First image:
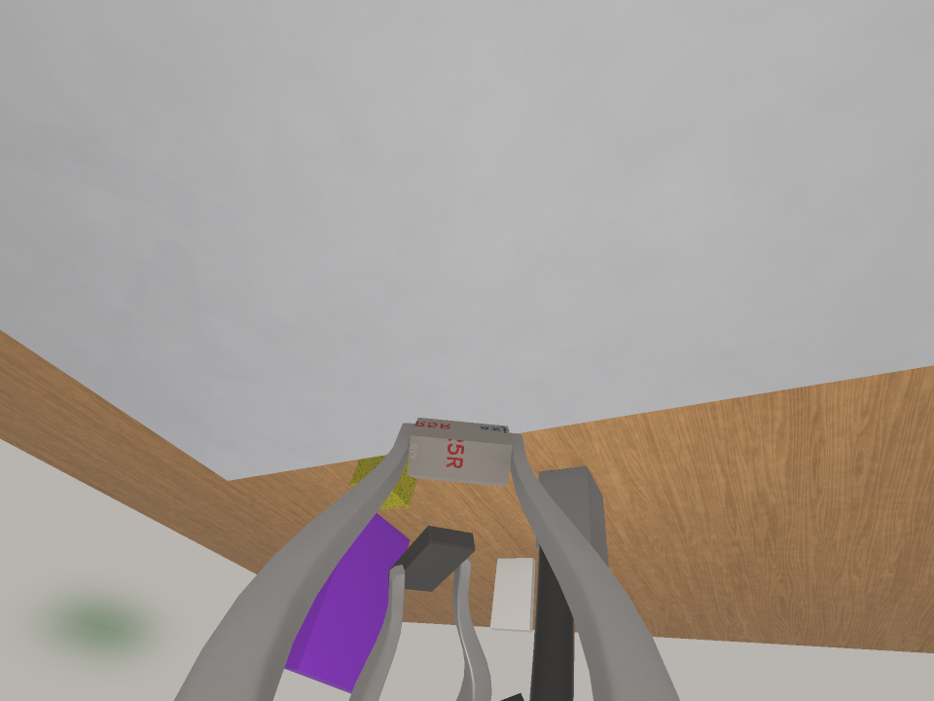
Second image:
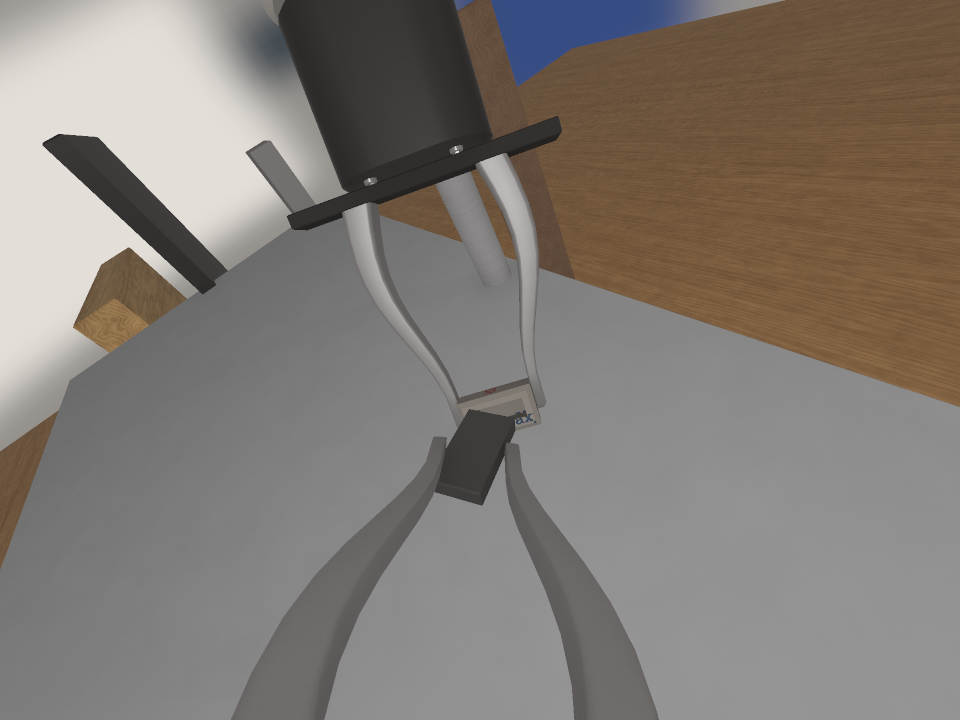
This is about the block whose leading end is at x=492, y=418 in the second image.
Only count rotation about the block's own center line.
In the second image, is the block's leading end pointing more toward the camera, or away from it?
Away
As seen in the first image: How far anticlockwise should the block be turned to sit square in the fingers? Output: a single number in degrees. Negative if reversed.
11
